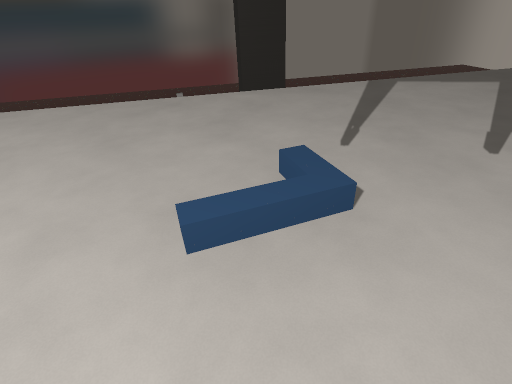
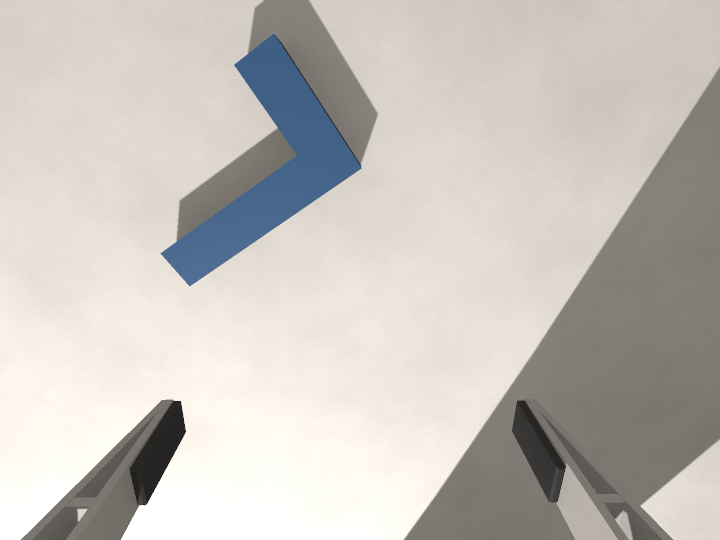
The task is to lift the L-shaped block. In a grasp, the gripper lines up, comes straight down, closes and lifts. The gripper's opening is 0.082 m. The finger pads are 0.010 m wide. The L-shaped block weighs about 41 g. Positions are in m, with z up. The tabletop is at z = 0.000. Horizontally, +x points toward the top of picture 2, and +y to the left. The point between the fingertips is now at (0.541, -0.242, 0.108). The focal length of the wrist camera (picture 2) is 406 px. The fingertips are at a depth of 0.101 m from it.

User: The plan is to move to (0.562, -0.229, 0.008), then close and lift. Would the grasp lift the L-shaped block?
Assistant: No.

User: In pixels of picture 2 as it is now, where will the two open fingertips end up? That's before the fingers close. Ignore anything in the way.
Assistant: (232, 232) and (409, 233)
